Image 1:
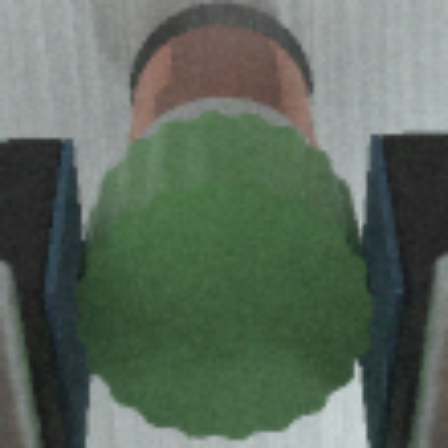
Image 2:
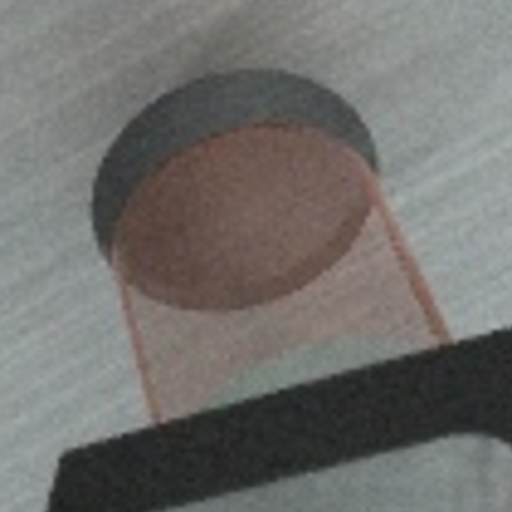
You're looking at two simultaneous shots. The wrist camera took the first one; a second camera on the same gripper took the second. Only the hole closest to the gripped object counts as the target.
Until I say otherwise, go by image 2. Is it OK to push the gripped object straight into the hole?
Yes. It's lined up and straight, so slide it straight in.
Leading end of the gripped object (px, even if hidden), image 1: (221, 104)
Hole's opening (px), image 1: (221, 90)
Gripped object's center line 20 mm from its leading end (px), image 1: (222, 177)
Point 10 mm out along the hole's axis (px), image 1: (221, 122)
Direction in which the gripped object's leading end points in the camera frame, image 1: [-0.02, -0.46, 0.89]
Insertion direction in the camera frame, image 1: [-0.02, -0.46, 0.89]
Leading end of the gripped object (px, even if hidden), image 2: (248, 234)
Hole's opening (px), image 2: (236, 196)
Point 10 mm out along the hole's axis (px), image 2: (266, 280)
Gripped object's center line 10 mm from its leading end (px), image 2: (280, 323)
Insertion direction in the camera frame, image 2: [-0.28, -0.71, 0.65]
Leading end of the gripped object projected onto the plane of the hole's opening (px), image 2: (235, 197)
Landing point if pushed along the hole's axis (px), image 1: (221, 90)
